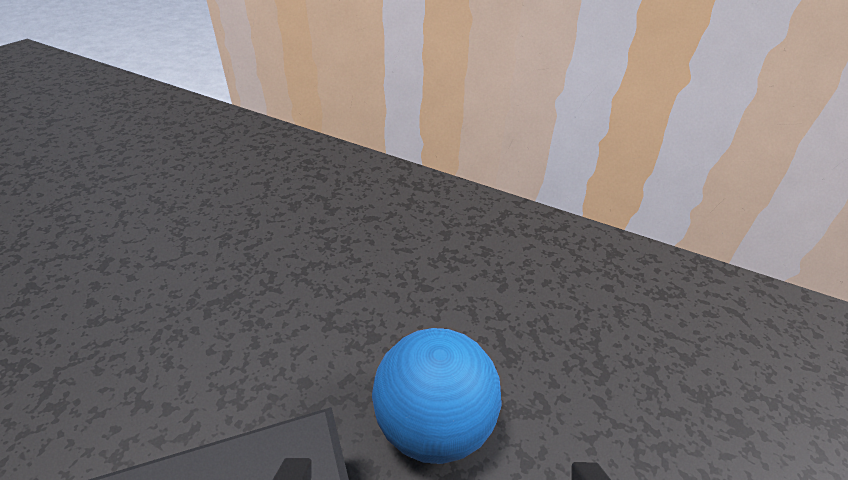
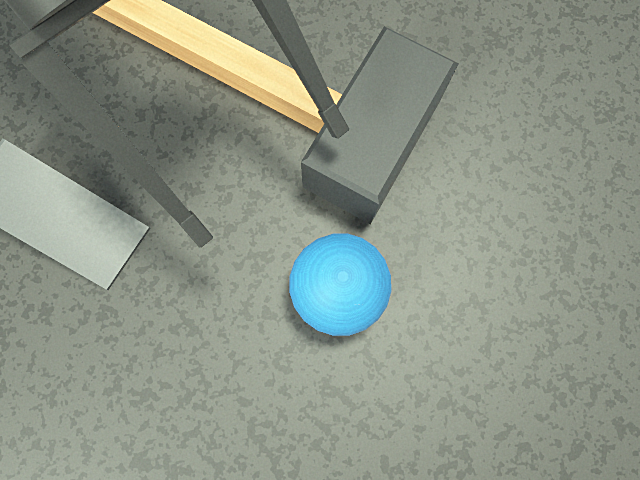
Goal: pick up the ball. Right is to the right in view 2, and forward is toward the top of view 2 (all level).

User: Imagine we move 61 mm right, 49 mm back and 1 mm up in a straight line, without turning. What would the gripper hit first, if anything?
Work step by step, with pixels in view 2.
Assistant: Path of the gripper's tip: (275, 185) to (399, 282)
Height above the table: 76 mm to 77 mm
Nothing is in the way.
Answer: Nothing
